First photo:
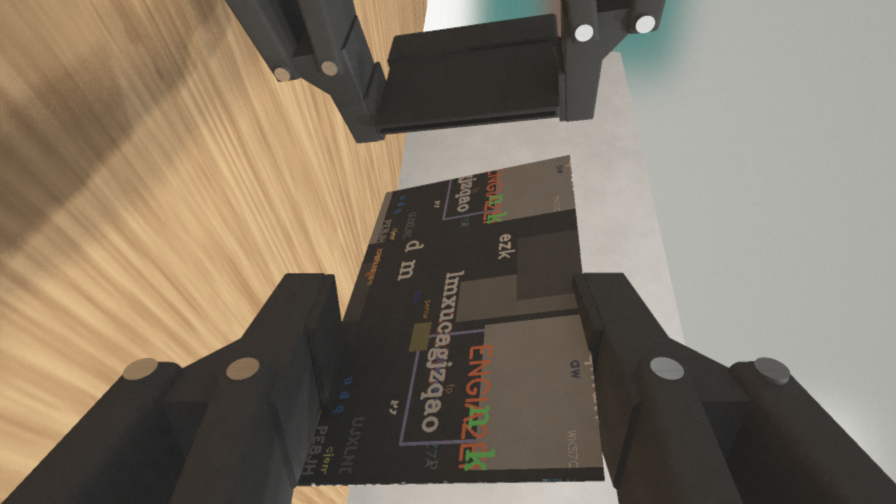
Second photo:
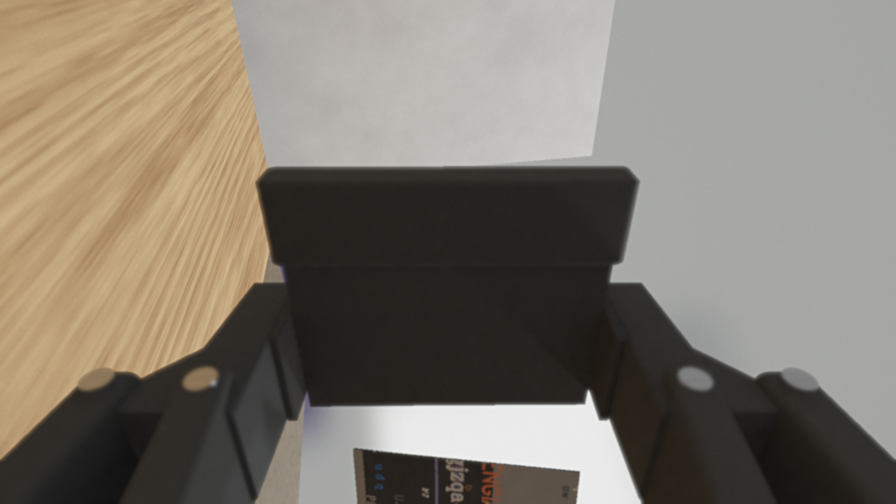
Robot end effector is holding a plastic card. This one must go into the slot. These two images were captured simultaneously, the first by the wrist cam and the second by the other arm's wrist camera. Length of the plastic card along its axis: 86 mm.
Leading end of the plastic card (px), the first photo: (473, 175)
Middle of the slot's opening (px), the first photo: (464, 122)
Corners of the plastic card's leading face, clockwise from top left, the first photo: (390, 191), (564, 155), (565, 158), (391, 193)
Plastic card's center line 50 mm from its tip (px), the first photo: (454, 311)
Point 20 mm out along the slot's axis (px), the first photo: (459, 167)
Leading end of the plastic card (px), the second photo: (463, 459)
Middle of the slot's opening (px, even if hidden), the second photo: (447, 399)
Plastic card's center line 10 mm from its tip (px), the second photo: (463, 492)
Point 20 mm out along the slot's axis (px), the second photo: (447, 461)
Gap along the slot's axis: 21.8 mm
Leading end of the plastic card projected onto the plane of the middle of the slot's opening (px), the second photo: (465, 393)
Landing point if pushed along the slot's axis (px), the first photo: (477, 125)
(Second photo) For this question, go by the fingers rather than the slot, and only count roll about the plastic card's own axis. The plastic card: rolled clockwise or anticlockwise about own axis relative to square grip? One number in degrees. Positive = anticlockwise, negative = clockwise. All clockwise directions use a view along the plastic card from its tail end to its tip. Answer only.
18
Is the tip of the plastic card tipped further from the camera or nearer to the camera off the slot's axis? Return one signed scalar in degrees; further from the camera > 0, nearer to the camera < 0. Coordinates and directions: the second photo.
10
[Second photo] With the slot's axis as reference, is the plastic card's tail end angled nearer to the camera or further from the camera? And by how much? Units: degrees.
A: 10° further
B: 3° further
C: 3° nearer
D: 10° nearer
D
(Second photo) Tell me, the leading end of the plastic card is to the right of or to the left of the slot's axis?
Right
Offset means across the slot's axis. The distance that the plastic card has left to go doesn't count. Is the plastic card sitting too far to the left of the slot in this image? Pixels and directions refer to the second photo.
No
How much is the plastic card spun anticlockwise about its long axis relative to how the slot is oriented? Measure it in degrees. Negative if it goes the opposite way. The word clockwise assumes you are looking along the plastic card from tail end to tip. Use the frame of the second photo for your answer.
8
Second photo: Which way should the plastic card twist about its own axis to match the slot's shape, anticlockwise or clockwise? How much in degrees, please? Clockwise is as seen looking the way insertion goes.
Clockwise, 8°
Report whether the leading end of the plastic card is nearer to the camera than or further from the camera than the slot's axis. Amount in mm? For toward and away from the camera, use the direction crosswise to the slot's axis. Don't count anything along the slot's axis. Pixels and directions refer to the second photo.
Further, 1.8 mm
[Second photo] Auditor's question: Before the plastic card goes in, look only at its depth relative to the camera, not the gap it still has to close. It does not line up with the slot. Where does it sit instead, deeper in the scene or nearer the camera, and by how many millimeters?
Deeper in the scene, 1.8 mm
